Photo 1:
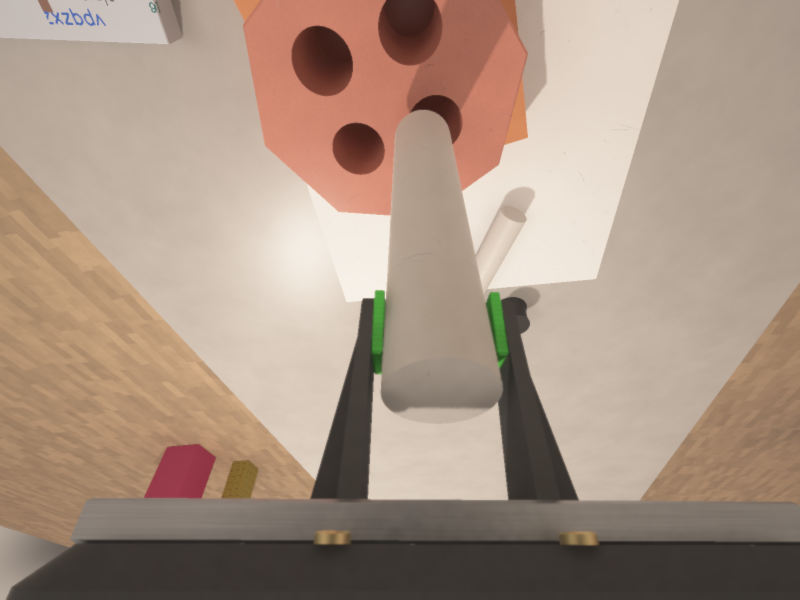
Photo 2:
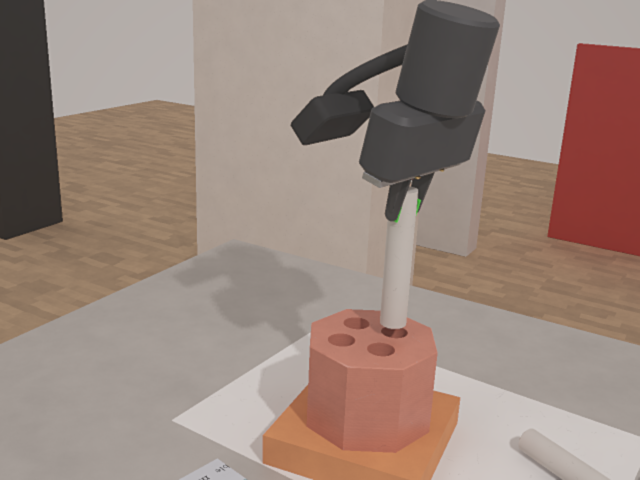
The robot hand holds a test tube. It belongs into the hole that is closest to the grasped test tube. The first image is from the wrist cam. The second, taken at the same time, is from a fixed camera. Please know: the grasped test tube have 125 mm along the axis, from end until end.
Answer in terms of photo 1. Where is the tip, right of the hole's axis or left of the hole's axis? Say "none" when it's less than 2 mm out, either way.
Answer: Left
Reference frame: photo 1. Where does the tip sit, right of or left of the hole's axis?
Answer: Left
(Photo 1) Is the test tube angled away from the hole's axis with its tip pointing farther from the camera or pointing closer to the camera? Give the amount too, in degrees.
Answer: 0 degrees
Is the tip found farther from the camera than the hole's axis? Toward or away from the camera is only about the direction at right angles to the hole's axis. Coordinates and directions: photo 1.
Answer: Yes
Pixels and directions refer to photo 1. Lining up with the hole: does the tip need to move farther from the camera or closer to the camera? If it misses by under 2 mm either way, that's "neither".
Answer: neither
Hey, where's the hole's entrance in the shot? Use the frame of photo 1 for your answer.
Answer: (435, 124)
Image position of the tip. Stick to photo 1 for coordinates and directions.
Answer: (422, 138)
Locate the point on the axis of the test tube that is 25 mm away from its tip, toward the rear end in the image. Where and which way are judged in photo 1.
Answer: (424, 164)
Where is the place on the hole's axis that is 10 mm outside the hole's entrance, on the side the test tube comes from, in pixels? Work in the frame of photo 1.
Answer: (436, 133)
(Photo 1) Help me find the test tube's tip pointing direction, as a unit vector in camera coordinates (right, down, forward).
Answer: [0.00, -0.71, 0.71]
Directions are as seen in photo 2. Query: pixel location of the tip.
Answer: (392, 323)
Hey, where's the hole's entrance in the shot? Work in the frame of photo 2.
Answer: (394, 331)
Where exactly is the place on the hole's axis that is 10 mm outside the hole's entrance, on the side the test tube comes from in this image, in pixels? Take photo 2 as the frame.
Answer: (395, 322)
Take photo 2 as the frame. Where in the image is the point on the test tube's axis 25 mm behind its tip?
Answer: (394, 298)
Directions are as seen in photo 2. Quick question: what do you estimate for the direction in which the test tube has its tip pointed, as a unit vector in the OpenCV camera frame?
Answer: [-0.04, 0.94, 0.35]
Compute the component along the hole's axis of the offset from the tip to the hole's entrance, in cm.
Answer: 1.11
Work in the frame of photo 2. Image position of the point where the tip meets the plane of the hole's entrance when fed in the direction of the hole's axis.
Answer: (392, 334)
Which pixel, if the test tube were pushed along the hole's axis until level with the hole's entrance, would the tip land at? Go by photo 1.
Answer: (421, 128)
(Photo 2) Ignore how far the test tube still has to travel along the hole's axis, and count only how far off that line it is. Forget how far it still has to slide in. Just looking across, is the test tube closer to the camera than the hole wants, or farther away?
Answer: closer
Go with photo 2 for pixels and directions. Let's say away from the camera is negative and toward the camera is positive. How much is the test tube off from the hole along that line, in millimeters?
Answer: +5.8 mm
